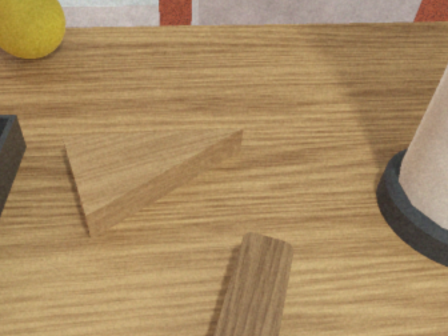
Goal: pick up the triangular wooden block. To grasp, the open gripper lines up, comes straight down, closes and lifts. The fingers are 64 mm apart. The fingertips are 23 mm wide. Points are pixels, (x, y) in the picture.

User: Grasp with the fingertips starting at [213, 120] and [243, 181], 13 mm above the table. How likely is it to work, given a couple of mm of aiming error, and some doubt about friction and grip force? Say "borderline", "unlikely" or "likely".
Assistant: likely
